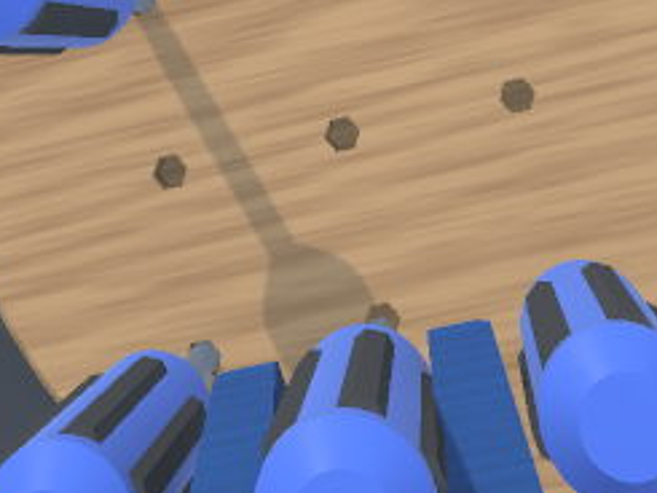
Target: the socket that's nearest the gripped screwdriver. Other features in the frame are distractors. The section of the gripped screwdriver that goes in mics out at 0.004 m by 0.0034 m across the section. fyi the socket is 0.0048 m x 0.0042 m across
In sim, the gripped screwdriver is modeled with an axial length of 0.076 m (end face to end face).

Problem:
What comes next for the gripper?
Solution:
It's lined up and straight, so guide it straight in.

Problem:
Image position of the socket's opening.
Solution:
[382, 322]

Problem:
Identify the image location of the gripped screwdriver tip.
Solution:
[379, 332]

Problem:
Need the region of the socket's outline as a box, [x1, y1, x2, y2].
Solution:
[365, 303, 399, 340]

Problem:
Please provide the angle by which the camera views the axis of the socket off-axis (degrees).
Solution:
10°

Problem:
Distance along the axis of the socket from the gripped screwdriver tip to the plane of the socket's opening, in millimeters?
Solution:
Unclear from nearly end-on: about 0 to 21 mm. A look from the side would help.

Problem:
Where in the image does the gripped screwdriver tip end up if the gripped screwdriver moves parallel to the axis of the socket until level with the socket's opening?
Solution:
[382, 321]
